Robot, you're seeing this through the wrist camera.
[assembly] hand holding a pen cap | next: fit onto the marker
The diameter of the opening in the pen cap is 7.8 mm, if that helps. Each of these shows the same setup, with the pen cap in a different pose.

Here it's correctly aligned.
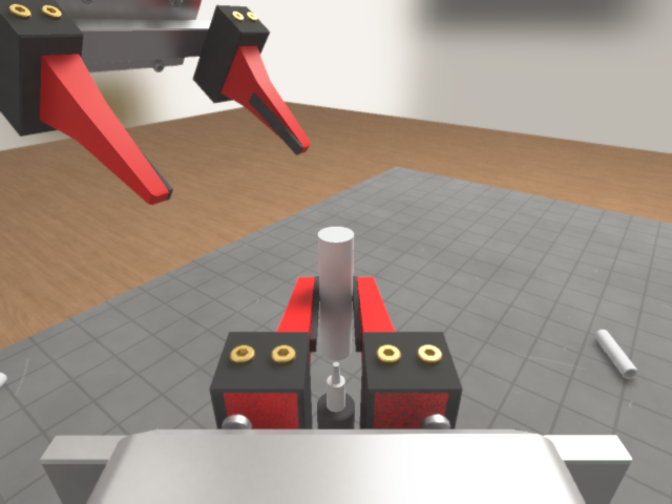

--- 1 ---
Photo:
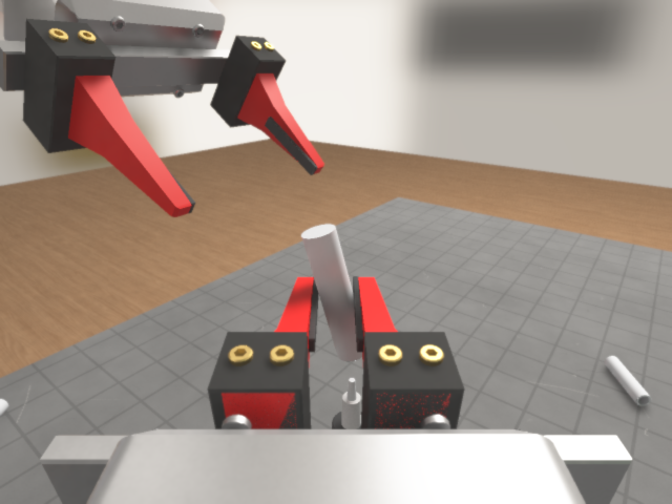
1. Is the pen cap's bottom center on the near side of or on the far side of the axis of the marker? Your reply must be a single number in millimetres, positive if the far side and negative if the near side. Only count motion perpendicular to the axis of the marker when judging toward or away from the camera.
0
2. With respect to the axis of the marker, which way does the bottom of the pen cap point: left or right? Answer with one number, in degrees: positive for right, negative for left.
14
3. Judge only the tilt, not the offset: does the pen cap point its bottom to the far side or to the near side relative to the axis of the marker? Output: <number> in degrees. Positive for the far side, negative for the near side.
-1
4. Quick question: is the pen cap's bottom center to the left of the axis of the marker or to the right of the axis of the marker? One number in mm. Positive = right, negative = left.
0
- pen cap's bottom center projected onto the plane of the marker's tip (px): [352, 379]
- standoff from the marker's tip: 12 mm

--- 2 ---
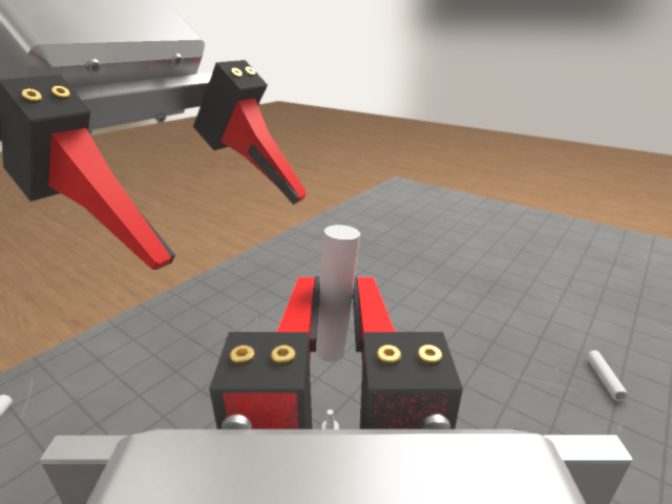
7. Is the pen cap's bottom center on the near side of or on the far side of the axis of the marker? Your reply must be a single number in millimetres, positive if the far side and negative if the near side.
2
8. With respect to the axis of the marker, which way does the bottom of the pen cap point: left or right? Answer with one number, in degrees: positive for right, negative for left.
-5
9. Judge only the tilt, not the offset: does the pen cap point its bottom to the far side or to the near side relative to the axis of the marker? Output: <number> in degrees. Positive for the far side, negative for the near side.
-3
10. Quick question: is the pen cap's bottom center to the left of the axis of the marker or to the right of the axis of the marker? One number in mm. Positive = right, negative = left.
0
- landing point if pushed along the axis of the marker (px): [330, 408]
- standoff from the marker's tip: 28 mm

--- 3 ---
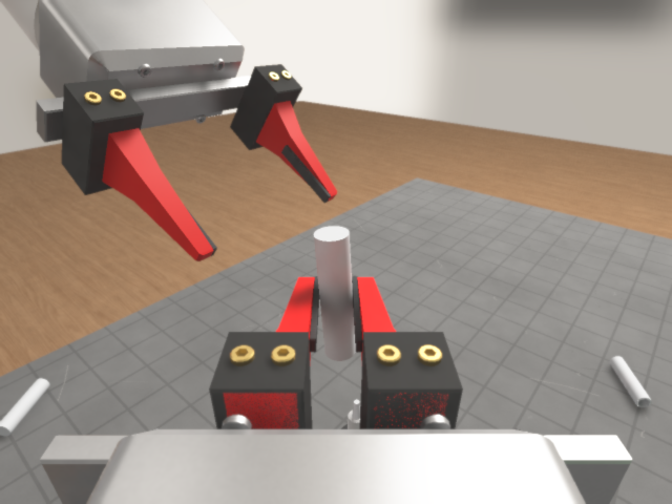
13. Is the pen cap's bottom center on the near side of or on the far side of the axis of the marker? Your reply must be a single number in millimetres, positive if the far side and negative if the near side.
-5
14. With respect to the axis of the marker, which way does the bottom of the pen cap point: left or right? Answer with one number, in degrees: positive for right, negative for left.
4
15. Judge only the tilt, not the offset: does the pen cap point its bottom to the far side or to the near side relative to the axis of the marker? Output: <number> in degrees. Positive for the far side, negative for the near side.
-1
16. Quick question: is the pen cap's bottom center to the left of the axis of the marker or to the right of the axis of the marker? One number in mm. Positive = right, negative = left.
-6
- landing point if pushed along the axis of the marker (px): [339, 411]
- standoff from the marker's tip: 30 mm
